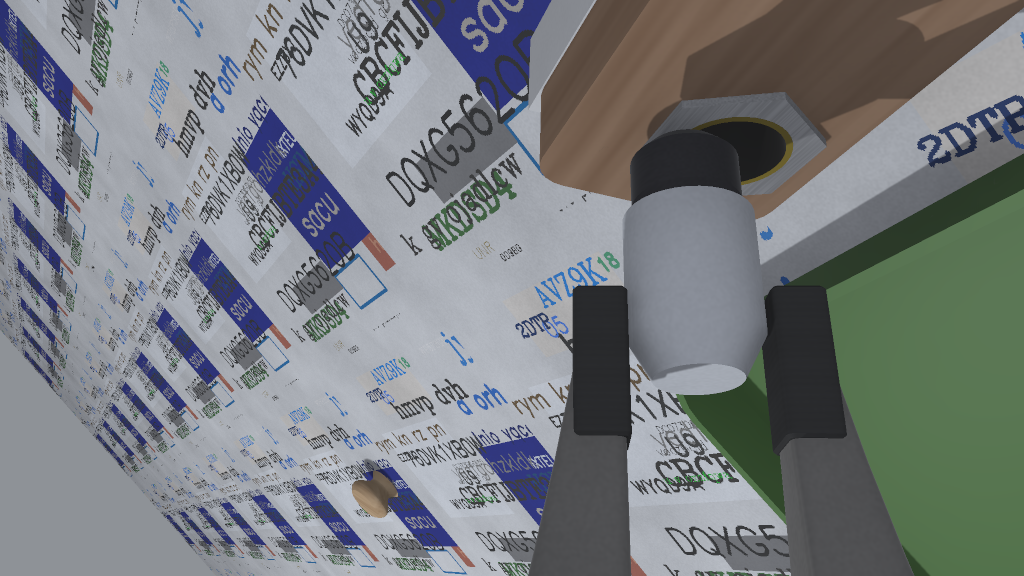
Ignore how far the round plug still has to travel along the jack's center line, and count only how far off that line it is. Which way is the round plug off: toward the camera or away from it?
Toward the camera, 4.0 mm.

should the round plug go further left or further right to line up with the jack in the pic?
further right
